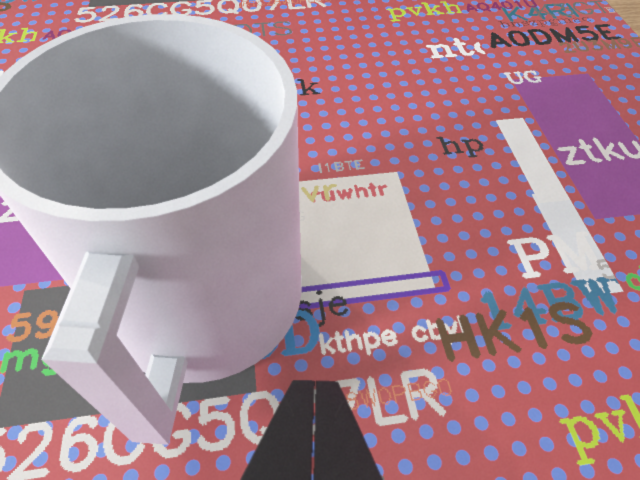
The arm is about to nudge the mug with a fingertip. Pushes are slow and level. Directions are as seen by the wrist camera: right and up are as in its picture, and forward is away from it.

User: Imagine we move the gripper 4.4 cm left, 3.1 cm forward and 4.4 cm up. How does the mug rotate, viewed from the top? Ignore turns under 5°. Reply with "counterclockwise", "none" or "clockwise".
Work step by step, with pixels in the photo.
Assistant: The push goes from (315, 388) to (184, 228).
In the photo, it goes mostly up.
The center of mass is at (180, 240). Projected to the push's height, it's at (171, 215).
The push's line passes through the center of mass.
Pushing up, through the center of mass, slides it with almost no turn.
Answer: none
